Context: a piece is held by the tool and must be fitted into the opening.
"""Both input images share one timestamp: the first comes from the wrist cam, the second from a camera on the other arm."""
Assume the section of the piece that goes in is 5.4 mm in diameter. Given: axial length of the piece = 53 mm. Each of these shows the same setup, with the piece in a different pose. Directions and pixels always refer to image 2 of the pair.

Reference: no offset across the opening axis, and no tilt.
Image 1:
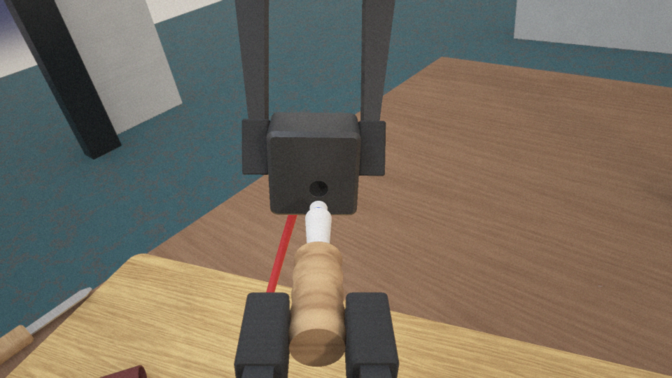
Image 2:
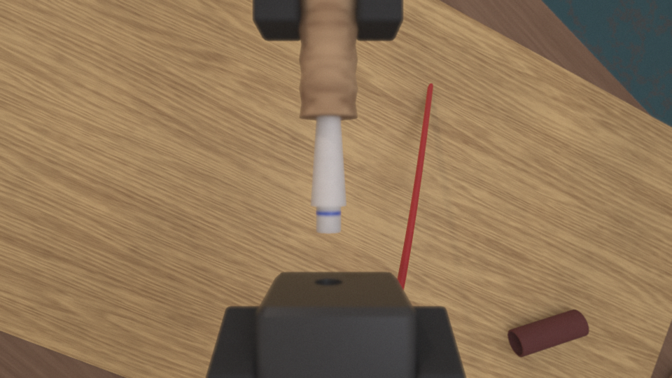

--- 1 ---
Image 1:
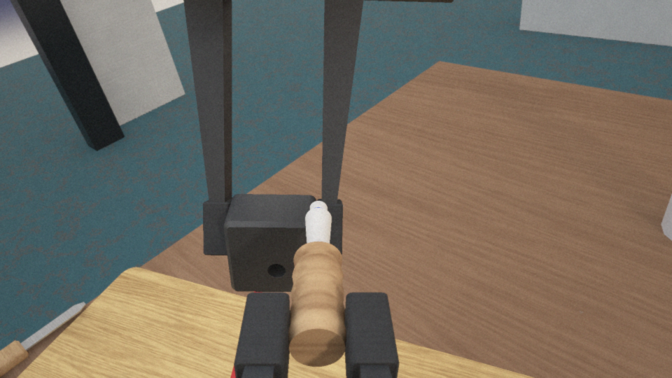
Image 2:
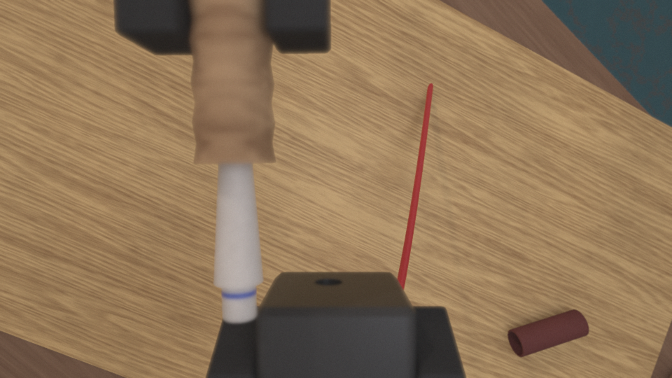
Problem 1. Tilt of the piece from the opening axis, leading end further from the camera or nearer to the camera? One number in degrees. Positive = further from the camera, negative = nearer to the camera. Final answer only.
1.6

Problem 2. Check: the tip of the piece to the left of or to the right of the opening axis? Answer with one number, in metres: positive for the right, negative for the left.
-0.0165
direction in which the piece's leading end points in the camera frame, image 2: [0.01, 1.00, 0.07]

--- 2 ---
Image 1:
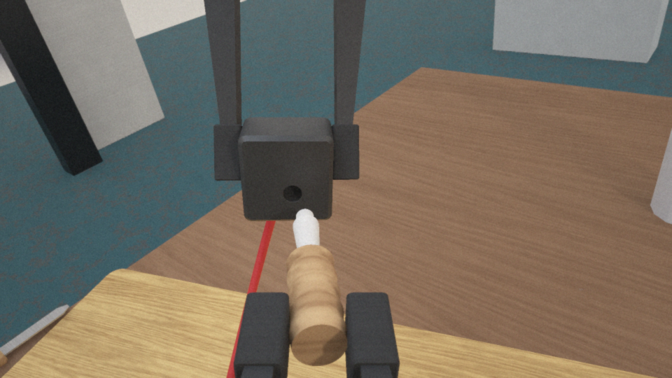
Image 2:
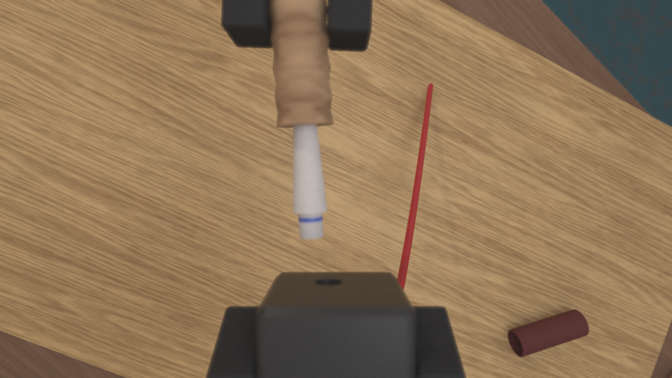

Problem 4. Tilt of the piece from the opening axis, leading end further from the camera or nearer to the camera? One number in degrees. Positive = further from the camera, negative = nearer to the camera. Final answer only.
2.2

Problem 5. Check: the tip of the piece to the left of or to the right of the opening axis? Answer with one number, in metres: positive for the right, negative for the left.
-0.0038
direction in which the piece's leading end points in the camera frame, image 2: [0.05, 1.00, 0.08]

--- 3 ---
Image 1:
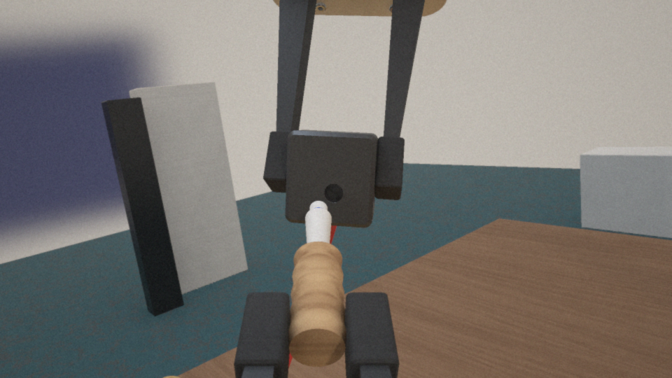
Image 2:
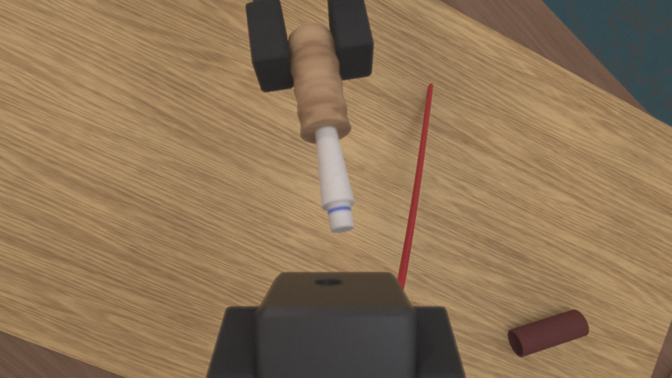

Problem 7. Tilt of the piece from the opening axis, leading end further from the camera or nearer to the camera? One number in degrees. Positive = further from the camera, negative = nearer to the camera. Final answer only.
-22.6

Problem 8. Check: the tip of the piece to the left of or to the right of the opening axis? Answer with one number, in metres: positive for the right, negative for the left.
0.0031
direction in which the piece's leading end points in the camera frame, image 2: [0.16, 0.93, -0.34]

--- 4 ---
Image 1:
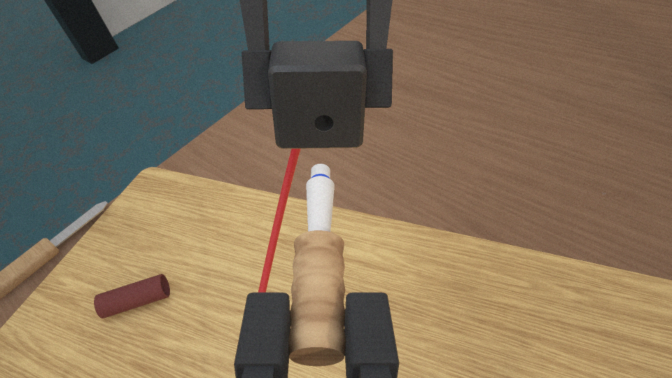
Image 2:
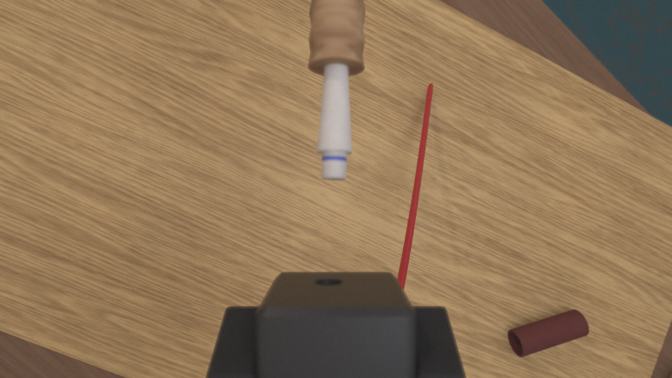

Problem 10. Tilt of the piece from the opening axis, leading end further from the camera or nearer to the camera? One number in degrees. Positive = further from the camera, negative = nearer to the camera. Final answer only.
-7.3

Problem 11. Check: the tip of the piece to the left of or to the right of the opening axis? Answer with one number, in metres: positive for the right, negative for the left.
0.0011
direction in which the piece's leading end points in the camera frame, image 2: [-0.02, 1.00, -0.09]
